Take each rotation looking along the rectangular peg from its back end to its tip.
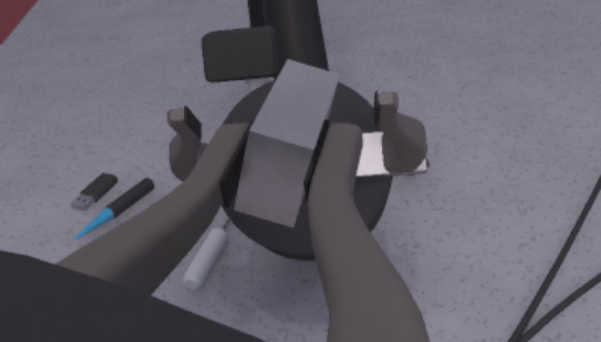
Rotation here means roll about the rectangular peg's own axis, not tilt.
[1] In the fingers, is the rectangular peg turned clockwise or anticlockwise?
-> clockwise
